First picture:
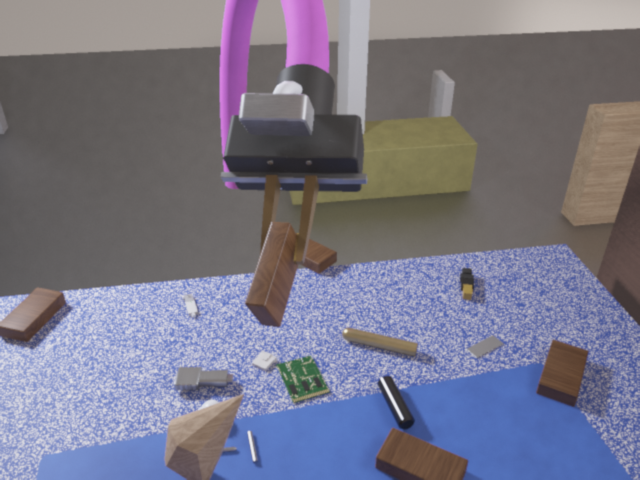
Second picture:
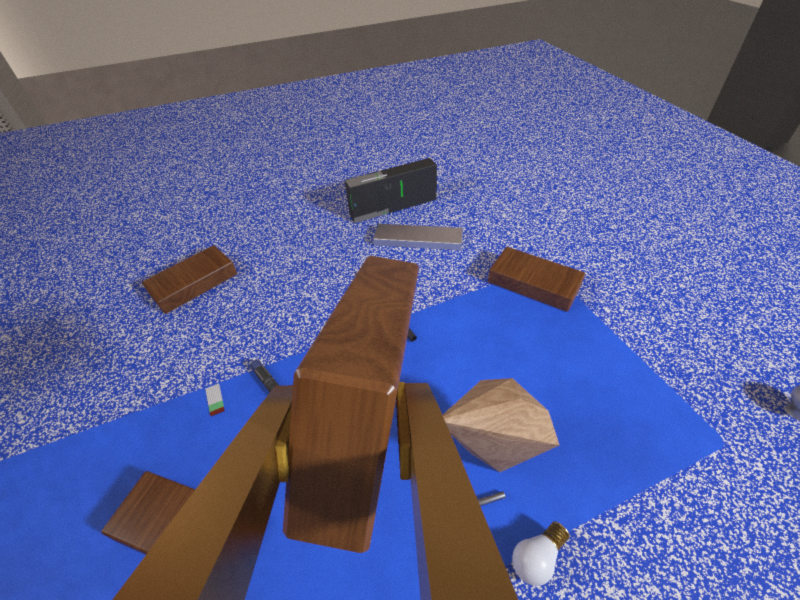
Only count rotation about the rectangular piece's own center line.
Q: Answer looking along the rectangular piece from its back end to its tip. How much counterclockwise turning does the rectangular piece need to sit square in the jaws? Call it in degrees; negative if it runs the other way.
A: 8

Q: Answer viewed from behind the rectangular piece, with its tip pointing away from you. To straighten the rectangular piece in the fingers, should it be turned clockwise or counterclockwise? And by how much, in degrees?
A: Counterclockwise, 8°

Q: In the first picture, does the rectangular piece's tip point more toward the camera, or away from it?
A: Toward
